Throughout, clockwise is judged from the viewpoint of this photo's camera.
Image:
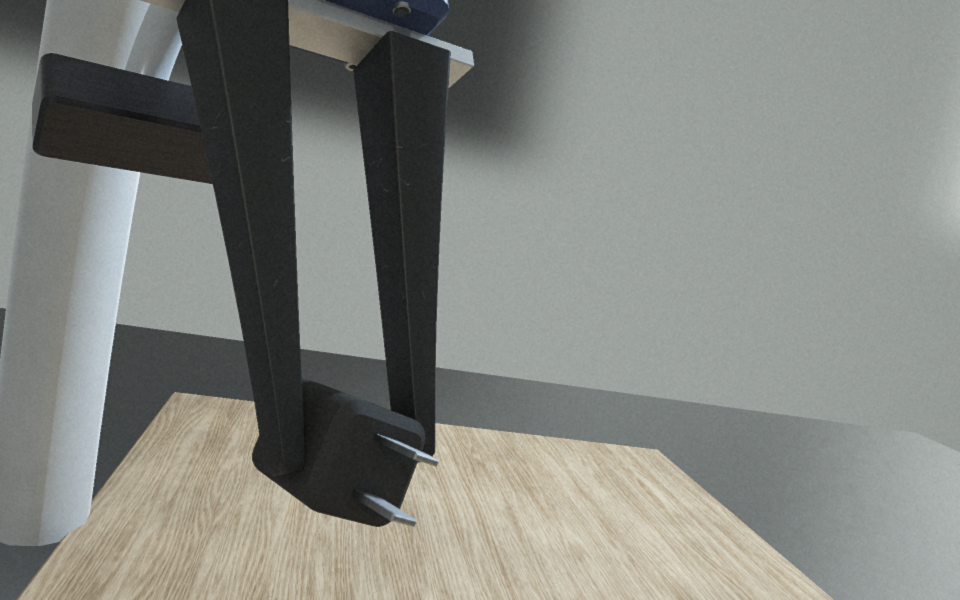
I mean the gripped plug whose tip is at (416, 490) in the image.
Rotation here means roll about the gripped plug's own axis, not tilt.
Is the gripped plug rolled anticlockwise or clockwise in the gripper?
Clockwise
